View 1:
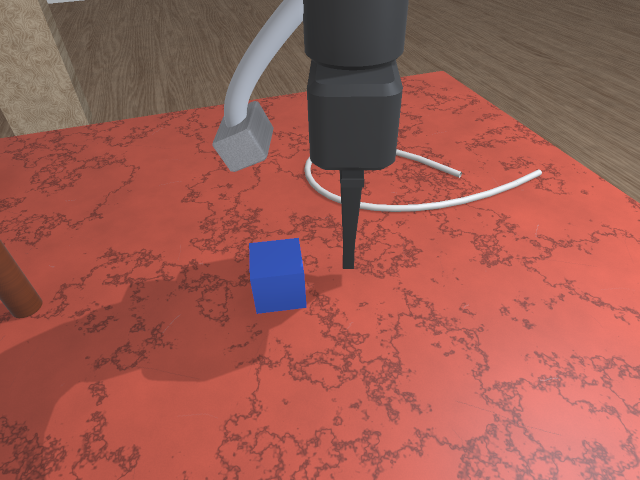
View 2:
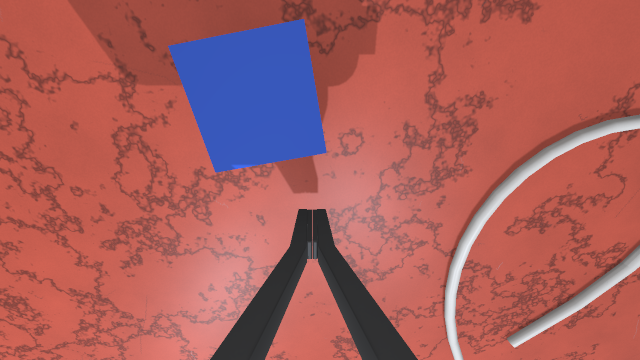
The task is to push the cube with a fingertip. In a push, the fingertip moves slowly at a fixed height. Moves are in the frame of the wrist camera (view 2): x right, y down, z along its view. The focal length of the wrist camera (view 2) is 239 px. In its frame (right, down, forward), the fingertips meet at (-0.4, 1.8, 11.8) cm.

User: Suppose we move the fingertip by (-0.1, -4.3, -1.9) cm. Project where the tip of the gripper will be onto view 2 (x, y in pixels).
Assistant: (308, 119)

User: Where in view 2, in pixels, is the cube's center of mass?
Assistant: (265, 99)

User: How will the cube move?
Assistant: It slides, and turns counterclockwise by about 15° (seen from above).

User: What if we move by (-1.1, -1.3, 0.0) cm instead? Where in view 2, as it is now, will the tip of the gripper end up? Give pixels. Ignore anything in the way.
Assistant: (288, 191)

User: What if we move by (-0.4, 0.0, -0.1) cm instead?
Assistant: (304, 217)

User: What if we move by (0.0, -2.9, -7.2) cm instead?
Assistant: (300, 123)
